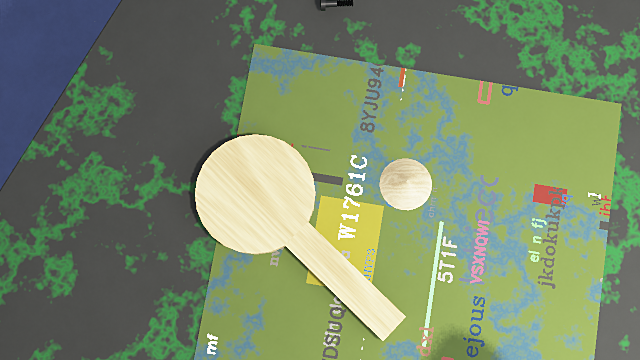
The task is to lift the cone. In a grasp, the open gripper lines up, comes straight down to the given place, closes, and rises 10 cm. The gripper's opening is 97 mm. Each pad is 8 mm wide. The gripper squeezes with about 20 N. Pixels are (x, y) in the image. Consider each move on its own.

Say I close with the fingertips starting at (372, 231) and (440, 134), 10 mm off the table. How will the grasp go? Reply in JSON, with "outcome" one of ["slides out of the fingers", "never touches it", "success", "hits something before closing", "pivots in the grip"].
{"outcome": "slides out of the fingers"}

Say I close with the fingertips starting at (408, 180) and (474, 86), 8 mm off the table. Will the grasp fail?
Yes.
